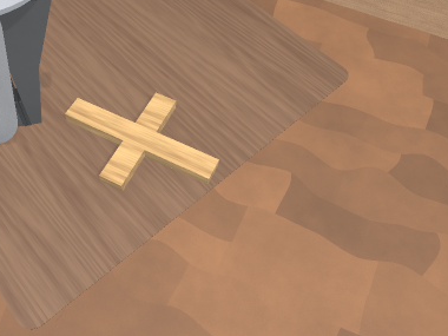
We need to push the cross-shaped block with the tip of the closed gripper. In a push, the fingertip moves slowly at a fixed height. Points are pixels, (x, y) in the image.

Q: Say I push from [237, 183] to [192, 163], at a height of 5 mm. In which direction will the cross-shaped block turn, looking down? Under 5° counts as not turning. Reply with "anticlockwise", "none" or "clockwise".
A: none
